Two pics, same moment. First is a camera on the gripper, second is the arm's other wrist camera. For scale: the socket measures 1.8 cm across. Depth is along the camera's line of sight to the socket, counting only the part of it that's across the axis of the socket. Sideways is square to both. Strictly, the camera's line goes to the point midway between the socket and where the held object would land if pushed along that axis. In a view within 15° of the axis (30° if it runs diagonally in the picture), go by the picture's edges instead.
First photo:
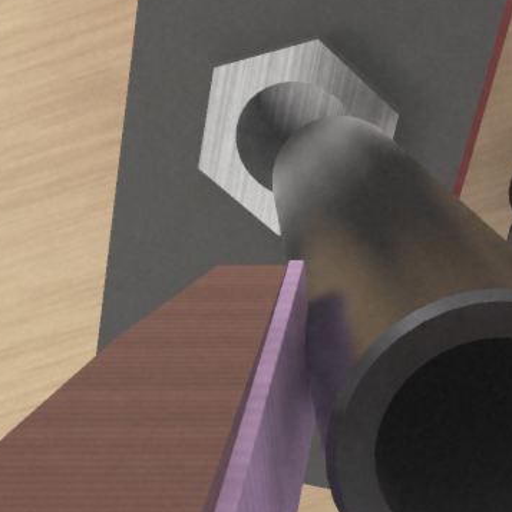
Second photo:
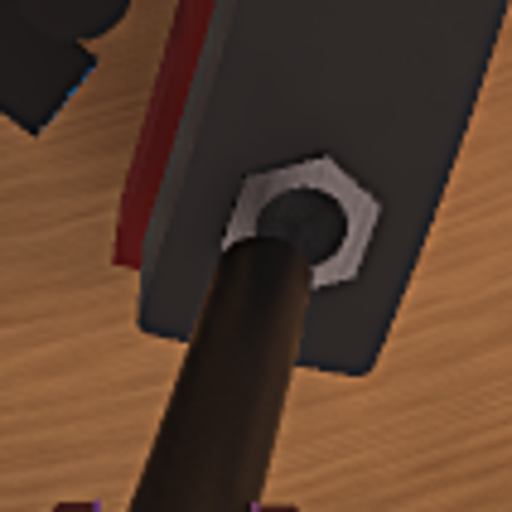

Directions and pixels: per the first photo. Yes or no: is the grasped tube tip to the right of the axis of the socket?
yes

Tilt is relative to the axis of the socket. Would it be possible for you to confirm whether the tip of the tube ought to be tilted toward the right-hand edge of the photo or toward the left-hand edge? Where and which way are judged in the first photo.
It ought to be tilted toward the right-hand edge.

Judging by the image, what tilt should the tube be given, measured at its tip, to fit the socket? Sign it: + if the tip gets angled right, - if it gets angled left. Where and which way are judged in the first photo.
7.4°

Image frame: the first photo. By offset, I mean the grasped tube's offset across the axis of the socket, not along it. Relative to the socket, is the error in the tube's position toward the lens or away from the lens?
Toward the lens

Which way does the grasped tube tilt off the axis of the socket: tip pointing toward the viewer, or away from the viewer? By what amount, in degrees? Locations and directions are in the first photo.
13.9 degrees away

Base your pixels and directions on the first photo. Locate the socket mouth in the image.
(297, 141)

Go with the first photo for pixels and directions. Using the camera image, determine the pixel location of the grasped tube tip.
(340, 182)

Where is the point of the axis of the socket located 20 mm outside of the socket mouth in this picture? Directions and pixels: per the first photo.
(274, 190)

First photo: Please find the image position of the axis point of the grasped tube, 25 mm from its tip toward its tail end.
(364, 225)

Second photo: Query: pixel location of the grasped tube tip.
(264, 274)

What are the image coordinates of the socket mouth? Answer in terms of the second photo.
(301, 229)

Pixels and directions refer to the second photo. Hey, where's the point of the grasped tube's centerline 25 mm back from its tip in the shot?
(237, 367)

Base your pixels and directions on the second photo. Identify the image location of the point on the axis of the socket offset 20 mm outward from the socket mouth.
(311, 278)

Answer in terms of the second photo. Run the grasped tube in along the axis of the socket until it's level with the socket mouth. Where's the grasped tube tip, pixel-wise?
(258, 230)

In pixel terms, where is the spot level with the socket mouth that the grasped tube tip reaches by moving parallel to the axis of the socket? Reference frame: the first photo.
(352, 140)
